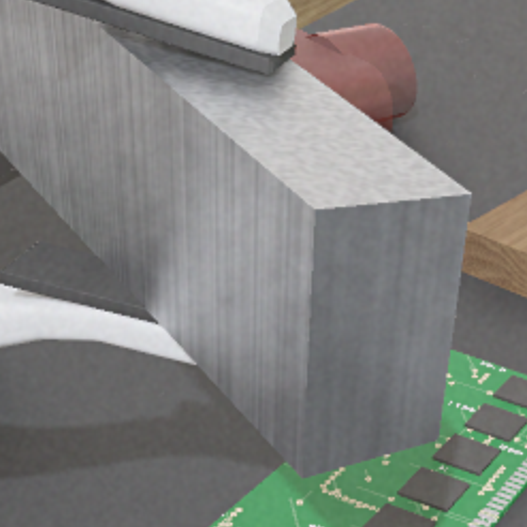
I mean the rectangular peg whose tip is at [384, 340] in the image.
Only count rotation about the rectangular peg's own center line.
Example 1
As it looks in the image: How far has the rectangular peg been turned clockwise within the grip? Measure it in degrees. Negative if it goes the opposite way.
-6
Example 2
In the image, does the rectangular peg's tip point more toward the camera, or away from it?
toward
